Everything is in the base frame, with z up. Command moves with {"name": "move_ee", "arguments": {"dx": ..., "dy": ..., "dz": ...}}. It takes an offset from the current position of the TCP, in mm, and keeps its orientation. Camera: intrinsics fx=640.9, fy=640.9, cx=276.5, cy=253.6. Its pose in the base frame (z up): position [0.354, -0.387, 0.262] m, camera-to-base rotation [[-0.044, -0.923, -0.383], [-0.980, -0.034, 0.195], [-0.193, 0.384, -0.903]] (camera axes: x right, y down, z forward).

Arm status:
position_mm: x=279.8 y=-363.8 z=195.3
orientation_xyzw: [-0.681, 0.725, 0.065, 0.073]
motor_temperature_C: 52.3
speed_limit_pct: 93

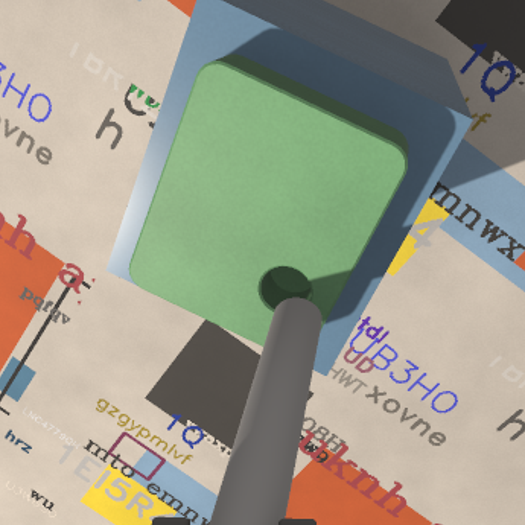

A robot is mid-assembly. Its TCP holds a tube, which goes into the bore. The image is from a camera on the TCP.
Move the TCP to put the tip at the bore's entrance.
{"name": "move_ee", "arguments": {"dx": 3.9, "dy": 3.6, "dz": -5.4}}
